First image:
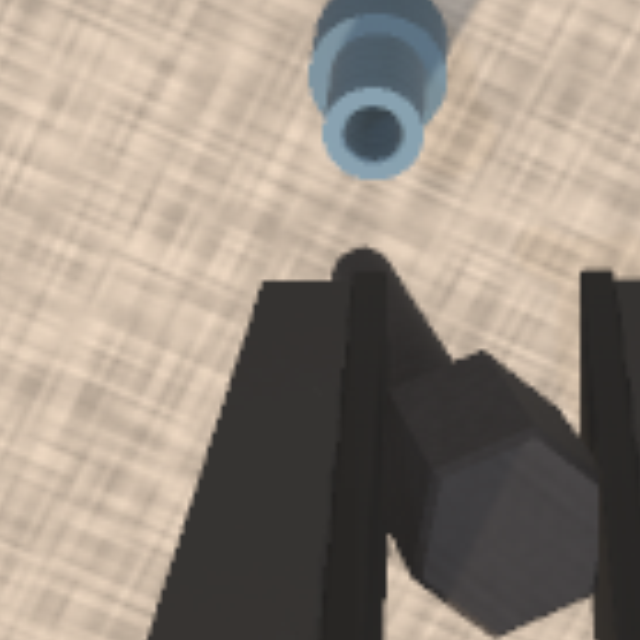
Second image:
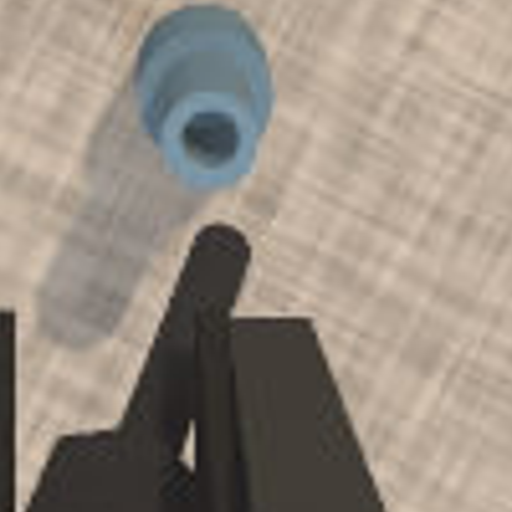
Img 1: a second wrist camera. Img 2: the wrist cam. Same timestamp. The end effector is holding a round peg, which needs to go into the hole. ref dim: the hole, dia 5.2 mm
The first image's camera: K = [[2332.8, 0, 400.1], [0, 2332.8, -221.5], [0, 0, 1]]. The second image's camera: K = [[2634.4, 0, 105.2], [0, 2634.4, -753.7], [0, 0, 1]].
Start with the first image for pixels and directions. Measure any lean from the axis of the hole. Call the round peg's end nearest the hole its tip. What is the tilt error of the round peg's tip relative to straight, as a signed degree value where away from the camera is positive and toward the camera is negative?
+11°

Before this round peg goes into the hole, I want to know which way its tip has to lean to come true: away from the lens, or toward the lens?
Toward the lens

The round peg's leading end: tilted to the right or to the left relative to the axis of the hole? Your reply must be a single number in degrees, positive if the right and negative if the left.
-13

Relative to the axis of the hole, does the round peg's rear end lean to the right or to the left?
right
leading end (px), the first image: [362, 277]
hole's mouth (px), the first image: [373, 134]
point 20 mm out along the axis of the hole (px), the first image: [363, 242]
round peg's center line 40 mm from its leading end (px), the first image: [490, 492]
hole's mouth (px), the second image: [210, 141]
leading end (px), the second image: [221, 251]
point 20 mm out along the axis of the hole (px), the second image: [219, 222]
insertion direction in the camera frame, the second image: [0.00, 0.00, 1.00]
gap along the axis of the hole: 25.9 mm
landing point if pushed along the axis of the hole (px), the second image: [209, 142]
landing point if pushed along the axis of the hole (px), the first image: [374, 133]
